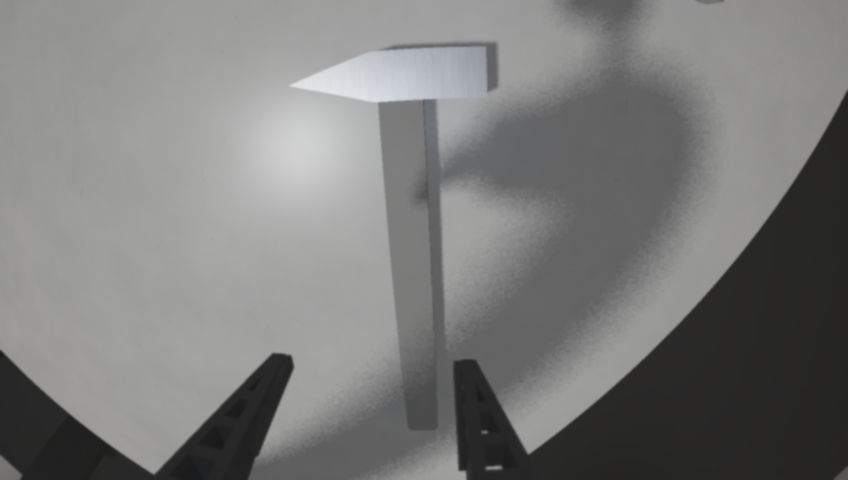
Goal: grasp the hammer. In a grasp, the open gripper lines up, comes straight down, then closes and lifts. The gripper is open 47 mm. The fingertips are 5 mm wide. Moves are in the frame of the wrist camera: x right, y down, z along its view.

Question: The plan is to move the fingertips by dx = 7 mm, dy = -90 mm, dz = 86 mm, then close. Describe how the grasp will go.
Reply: It's held firmly, and lifts cleanly.
